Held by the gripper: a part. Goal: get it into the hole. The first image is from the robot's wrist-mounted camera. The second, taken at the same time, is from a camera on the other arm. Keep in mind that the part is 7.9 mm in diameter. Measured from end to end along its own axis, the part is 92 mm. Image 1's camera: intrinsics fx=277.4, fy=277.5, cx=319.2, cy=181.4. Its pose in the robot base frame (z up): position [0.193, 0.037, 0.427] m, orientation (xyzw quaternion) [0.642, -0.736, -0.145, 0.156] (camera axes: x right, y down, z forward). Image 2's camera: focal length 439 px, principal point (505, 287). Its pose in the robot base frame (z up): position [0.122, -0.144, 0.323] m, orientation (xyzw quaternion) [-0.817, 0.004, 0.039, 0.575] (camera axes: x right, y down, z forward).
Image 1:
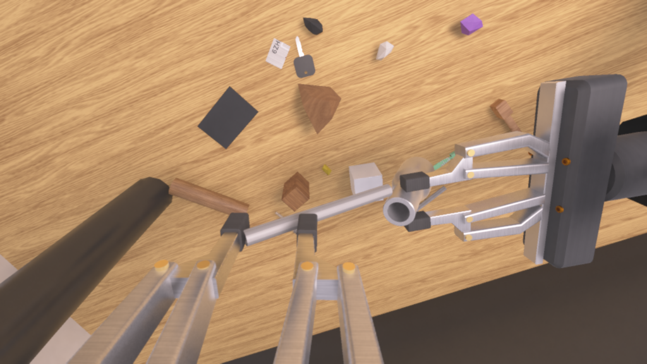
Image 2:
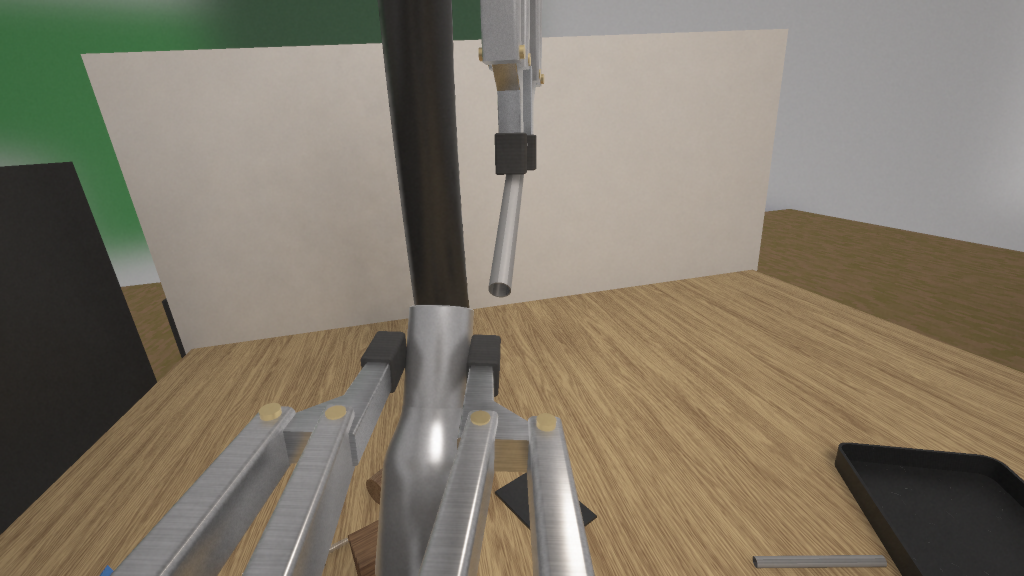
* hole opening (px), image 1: (398, 212)
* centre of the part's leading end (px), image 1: (387, 190)
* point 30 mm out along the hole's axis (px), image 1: (387, 235)
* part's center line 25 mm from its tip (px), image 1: (356, 200)
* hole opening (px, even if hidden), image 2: (442, 308)
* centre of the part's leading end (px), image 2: (499, 290)
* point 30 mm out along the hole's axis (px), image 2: (447, 221)
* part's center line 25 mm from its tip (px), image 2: (506, 240)
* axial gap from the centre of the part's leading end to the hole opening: 7.4 mm
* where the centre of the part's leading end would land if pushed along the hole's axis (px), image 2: (498, 311)
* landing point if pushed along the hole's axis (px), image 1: (390, 185)
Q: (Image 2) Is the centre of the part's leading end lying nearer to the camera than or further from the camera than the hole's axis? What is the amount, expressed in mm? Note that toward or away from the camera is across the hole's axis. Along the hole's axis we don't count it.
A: 2.3 mm further
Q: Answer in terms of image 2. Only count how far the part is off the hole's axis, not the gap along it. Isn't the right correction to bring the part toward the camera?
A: Yes
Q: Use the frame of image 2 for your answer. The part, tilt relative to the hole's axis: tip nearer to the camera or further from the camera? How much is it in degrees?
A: 31.7° nearer
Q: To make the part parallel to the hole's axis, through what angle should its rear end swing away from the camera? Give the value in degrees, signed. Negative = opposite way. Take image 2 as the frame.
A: -31.7
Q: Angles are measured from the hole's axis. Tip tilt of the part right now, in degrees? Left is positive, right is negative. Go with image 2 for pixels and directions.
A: +6.0°
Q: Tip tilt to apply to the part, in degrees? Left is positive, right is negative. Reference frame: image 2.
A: -6.0°
